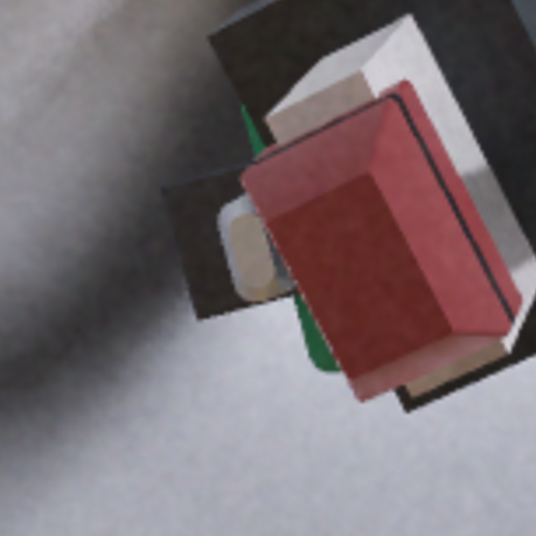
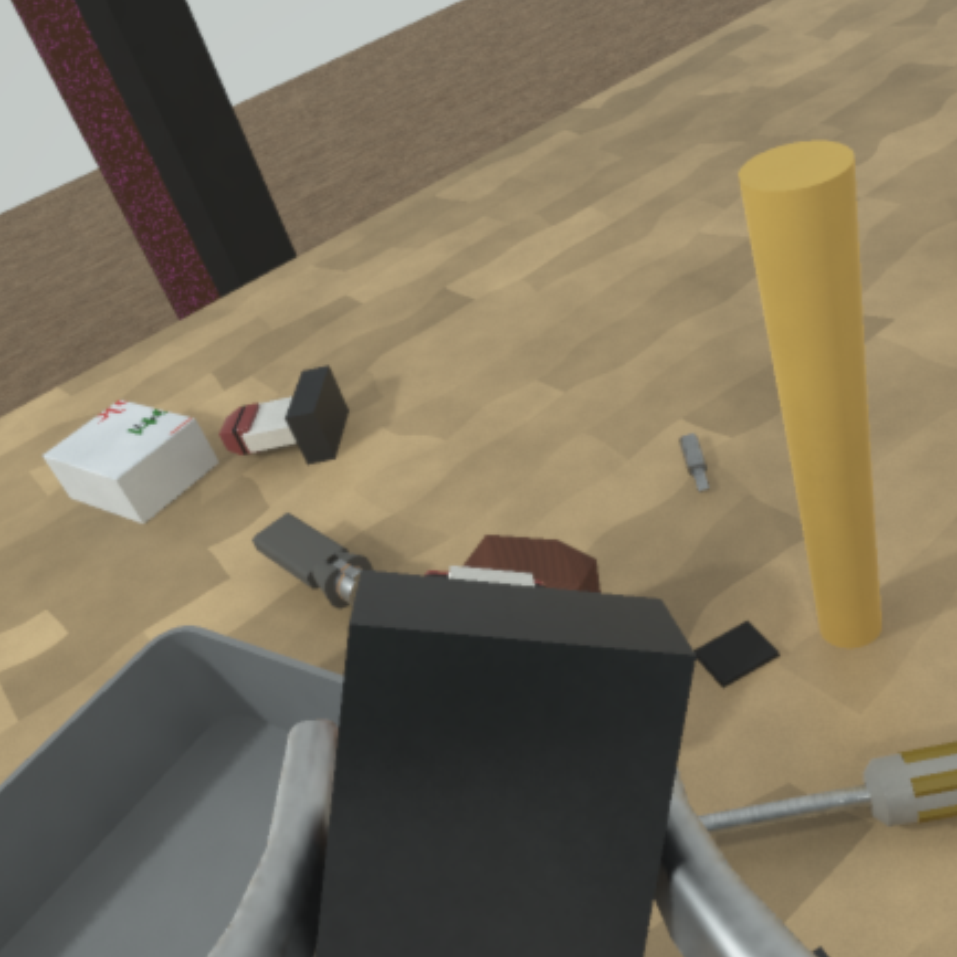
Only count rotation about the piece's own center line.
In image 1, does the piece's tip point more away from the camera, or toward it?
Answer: toward
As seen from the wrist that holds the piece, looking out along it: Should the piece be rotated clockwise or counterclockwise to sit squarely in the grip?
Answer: counterclockwise
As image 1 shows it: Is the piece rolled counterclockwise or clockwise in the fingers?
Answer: counterclockwise
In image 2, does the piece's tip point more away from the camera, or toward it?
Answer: away
